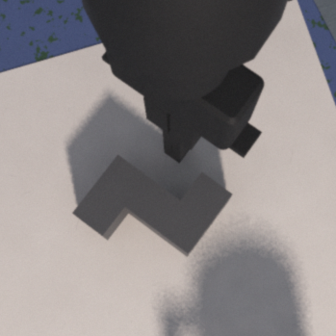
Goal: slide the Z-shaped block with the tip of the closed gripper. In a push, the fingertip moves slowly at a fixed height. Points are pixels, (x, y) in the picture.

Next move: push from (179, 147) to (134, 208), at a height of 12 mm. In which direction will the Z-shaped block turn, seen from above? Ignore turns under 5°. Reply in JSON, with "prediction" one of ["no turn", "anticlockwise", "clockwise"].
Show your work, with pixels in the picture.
In the picture, it goes mostly down.
The center of mass is at (153, 207).
The push's line passes left of the center of mass.
Pushing down, left of the center of mass, turns it counterclockwise.
Answer: {"prediction": "anticlockwise"}
